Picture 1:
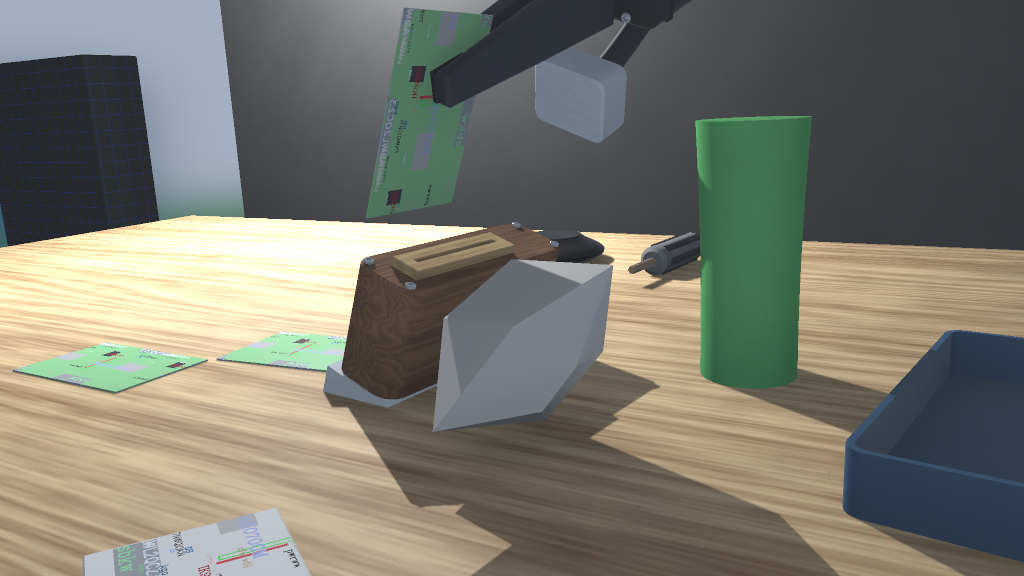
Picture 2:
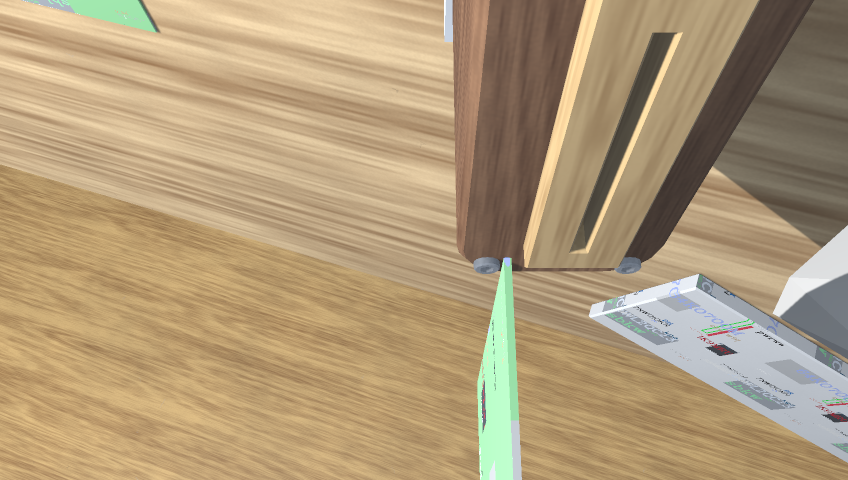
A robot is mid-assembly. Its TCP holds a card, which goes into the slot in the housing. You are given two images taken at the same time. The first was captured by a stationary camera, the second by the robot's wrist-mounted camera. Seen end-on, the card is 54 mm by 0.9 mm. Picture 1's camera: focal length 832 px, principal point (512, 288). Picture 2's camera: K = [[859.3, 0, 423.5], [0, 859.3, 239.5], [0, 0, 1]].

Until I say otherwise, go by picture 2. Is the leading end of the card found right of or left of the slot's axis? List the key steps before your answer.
Tip at (490, 331), slot at (613, 167)
Gap along the axis ≈ 16.3 mm
Pushed straight in, it lands at (487, 230)
Its miss has a component of 128.9 px left
Scale that way ≈ 7.06 px/mm
Offset = 128.9 / 7.06 = 18.3 mm
=> left

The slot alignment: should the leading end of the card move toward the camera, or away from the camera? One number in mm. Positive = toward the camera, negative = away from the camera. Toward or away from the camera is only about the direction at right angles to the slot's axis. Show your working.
Picture 2: tip at (490, 331), slot at (613, 167)
Picture 1: tip at (411, 209), slot at (457, 249)
Let g be the gap along the axis, d the offset away from picture 2's camera, and s the offset to the right in picture 2
s ≈ -18.3 mm
In picture 2 it looks 21.5 mm out along the axis: 0.88 g + 0.48 d + 0.04 s = 21.5
In picture 1 it looks 12.6 mm out along the axis: 0.92 g - 0.34 d - 0.17 s = 12.6
Solving: g = 16.4 mm, d = 16.3 mm
=> +16.3
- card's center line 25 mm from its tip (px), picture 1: (422, 156)
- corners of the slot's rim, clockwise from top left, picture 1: (414, 259), (492, 239), (495, 241), (417, 261)
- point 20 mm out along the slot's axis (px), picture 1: (466, 209)
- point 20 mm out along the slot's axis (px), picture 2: (628, 309)
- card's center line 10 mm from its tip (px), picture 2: (493, 399)
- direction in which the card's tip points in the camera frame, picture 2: [0.00, -0.91, 0.42]
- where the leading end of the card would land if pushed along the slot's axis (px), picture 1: (404, 243)
